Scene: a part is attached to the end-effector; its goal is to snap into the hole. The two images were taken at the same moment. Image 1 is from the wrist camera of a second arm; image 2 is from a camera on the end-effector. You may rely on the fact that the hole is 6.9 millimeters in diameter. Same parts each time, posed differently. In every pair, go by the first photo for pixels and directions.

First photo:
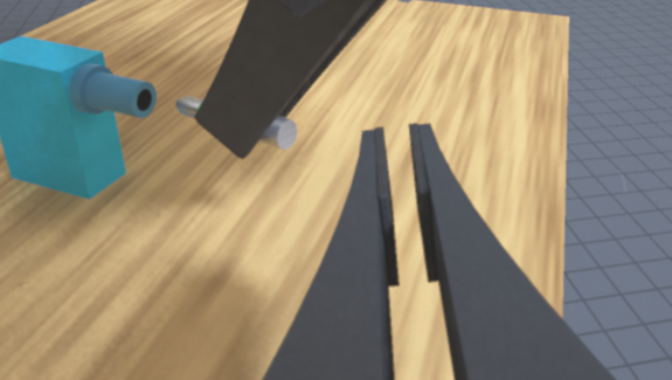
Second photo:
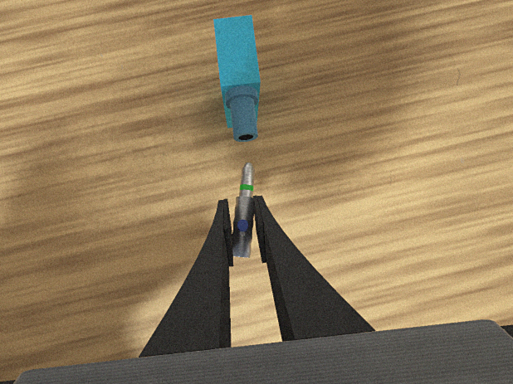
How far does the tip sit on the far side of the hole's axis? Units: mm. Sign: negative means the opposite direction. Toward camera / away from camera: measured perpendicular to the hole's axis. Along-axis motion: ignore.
-0.8

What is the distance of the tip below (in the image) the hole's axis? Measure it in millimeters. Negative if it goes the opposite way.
-1.1

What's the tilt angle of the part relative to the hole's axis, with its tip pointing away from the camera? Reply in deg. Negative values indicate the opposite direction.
12
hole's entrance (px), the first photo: (144, 100)

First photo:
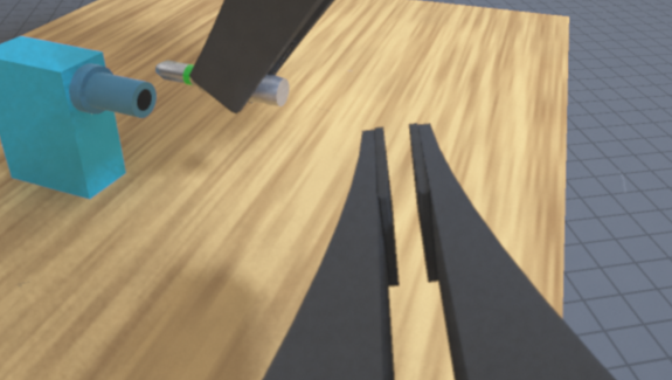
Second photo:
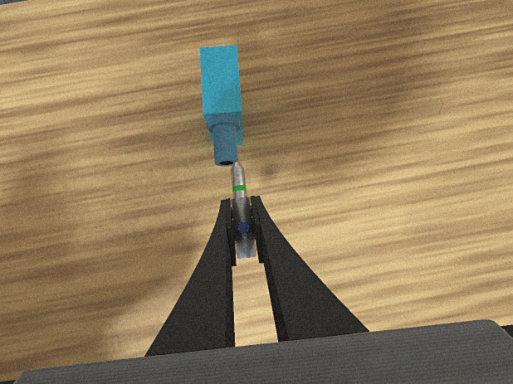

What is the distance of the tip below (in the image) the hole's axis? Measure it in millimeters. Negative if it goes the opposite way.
-10.1

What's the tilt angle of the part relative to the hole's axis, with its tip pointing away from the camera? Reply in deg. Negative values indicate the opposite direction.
-2
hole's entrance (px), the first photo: (144, 100)
